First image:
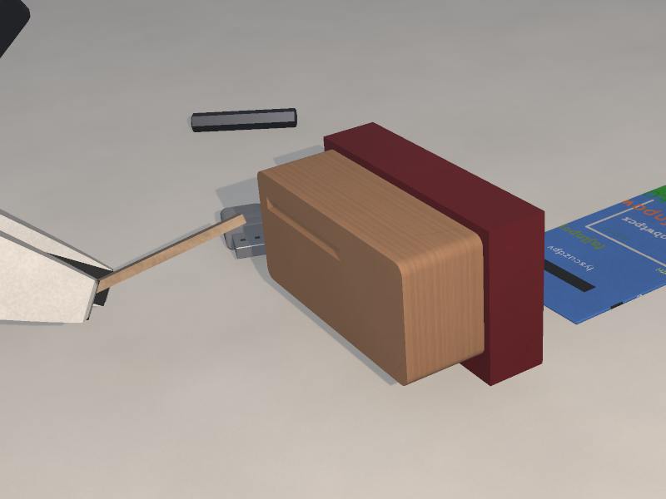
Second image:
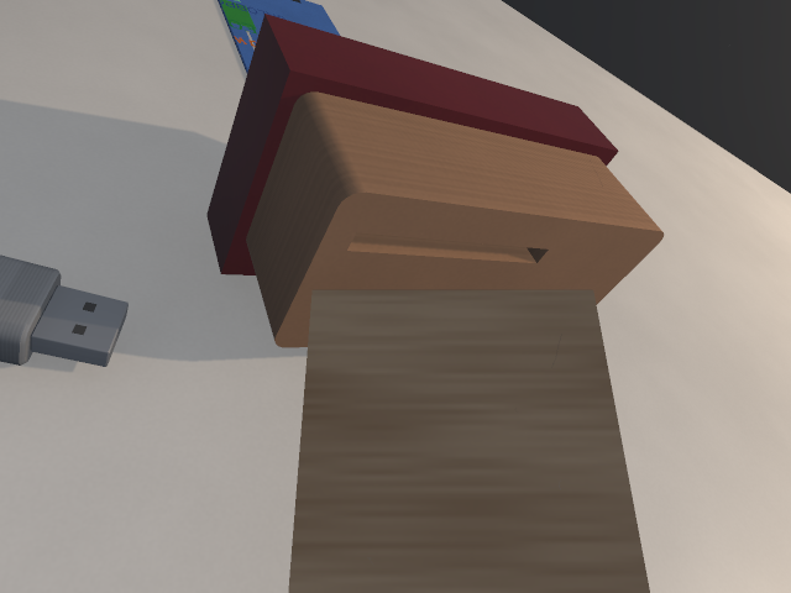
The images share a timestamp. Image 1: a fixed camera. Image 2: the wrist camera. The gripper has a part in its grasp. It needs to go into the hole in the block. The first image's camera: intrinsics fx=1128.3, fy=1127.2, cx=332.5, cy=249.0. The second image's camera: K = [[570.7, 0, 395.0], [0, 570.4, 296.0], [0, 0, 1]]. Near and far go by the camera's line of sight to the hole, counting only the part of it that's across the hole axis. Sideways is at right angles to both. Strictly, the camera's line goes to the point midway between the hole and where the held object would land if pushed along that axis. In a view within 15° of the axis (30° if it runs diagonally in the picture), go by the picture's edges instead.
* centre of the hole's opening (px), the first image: (301, 227)
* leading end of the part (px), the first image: (242, 217)
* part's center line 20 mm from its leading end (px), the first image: (183, 245)
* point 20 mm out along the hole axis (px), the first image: (243, 247)
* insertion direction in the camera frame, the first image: [0.85, -0.30, 0.43]
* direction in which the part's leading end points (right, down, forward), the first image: [0.90, -0.43, 0.08]
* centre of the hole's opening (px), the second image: (458, 250)
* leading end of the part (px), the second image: (452, 293)
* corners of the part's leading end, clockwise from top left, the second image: (312, 289), (593, 289), (588, 297), (314, 297)
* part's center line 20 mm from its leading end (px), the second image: (458, 417)
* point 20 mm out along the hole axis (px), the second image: (506, 335)
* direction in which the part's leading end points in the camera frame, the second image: [0.00, -0.88, 0.47]
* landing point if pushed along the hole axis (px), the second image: (418, 230)
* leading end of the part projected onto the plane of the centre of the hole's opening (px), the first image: (283, 204)
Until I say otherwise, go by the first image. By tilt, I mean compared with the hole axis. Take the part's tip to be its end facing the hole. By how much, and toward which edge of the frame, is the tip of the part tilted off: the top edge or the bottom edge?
7° toward the top edge
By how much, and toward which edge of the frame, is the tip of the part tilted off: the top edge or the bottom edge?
7° toward the top edge
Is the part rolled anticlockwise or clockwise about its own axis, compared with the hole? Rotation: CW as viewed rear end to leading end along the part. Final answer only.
anticlockwise
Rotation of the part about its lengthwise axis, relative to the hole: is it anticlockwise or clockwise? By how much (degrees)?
28° anticlockwise
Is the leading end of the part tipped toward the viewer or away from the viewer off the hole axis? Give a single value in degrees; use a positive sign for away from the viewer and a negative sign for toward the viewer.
-20
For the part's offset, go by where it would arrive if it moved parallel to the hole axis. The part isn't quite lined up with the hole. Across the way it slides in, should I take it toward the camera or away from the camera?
toward
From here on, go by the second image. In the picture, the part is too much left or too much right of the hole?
Too much left
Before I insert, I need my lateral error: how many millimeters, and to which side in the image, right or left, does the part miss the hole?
4 mm, left
